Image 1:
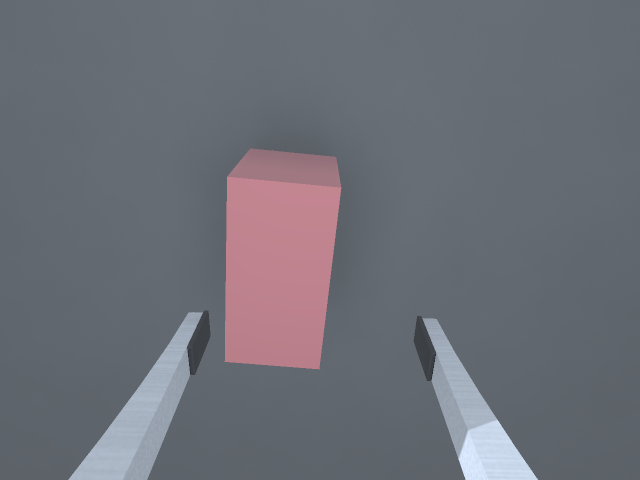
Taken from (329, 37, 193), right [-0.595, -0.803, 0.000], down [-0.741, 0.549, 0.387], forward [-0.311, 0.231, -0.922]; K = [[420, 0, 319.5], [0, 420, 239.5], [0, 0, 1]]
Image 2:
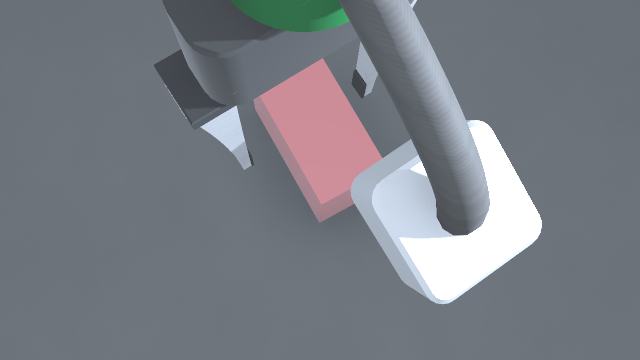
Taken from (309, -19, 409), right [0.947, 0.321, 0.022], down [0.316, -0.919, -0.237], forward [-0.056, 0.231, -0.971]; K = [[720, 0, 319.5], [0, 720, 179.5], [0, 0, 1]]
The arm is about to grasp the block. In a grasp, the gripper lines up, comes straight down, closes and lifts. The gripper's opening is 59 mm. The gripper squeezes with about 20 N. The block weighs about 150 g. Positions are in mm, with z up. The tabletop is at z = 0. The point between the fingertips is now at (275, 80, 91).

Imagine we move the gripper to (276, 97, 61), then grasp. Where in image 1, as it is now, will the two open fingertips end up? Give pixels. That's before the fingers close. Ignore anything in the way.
(193, 296) and (356, 301)

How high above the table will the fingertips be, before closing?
61 mm

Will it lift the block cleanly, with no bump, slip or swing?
No

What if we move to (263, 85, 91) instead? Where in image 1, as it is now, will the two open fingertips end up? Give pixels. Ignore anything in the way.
(221, 357) and (419, 362)
